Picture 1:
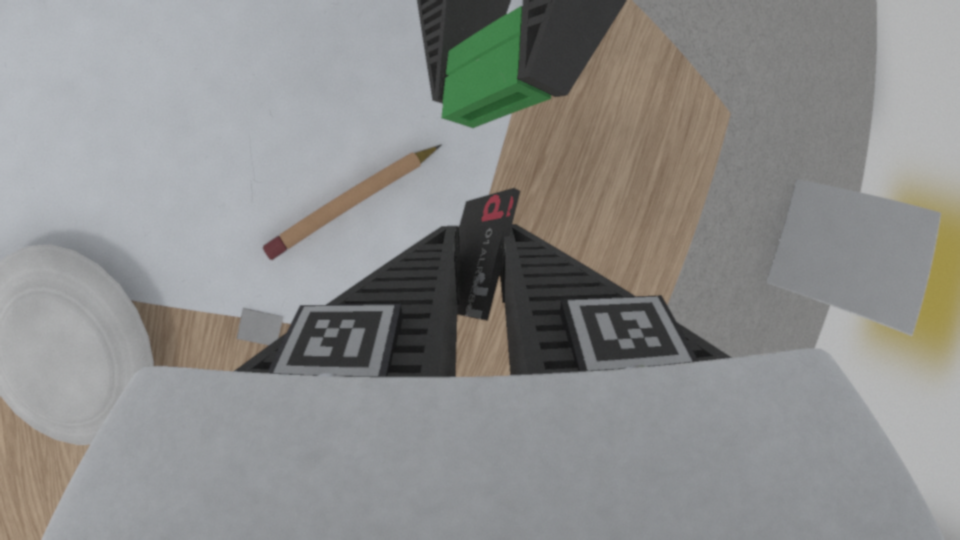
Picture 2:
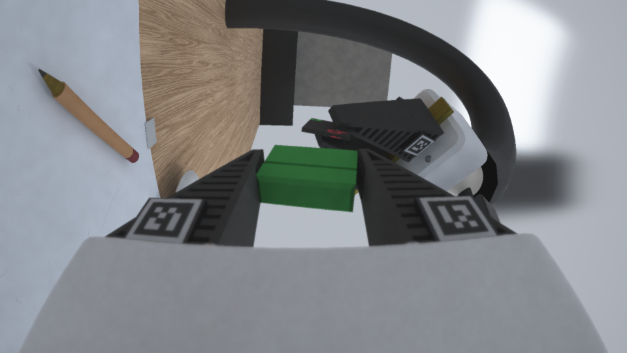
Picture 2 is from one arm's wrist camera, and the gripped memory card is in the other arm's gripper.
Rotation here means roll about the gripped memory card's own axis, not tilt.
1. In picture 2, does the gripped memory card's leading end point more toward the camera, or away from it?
Toward
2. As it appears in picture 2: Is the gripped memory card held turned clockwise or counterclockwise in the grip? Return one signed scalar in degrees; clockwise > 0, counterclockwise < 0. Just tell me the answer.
-31
